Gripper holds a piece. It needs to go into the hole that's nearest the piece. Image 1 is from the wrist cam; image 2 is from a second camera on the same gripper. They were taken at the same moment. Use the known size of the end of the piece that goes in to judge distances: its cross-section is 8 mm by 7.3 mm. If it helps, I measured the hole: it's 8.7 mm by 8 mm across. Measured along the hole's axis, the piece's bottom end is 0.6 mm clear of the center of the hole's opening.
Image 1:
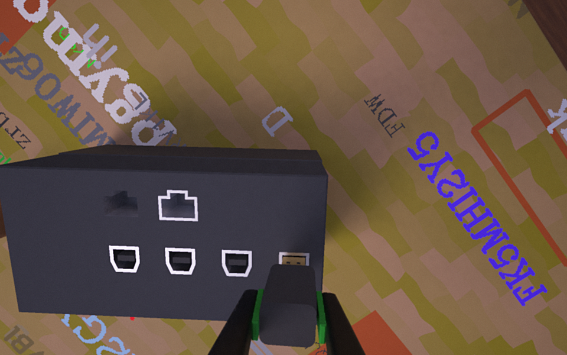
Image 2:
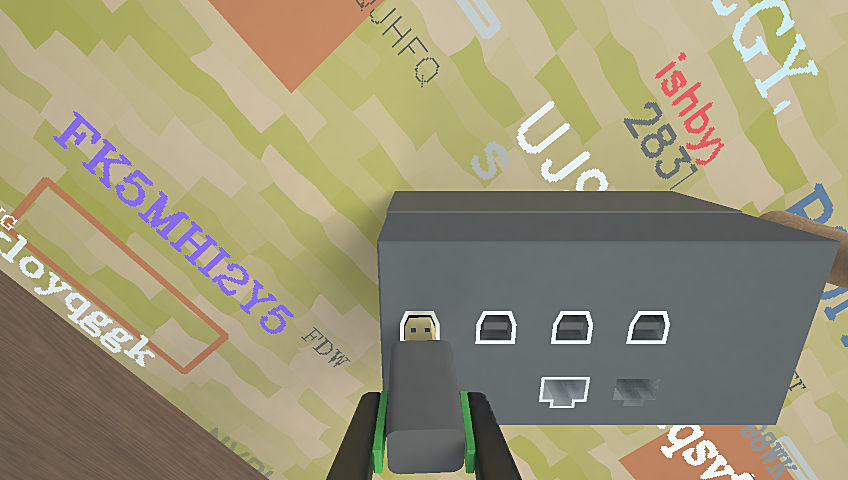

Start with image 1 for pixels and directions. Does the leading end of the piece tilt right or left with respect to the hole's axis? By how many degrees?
2 deg right
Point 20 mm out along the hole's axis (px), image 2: (418, 375)
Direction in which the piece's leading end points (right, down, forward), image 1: [0.08, -0.11, 0.99]
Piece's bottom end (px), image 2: (419, 328)
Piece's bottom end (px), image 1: (293, 266)
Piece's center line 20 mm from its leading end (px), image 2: (422, 383)
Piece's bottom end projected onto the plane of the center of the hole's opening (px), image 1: (293, 265)
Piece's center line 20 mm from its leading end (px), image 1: (290, 292)
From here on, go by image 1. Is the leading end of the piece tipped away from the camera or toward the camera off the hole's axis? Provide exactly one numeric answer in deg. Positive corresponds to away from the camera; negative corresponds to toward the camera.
5
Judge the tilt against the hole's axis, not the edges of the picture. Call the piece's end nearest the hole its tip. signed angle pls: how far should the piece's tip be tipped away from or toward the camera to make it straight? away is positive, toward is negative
-5°
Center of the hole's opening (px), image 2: (419, 327)
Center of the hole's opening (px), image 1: (293, 265)
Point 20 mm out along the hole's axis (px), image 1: (293, 297)
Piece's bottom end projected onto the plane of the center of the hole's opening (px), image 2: (419, 327)
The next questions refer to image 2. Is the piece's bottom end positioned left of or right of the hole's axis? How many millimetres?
0.0 mm
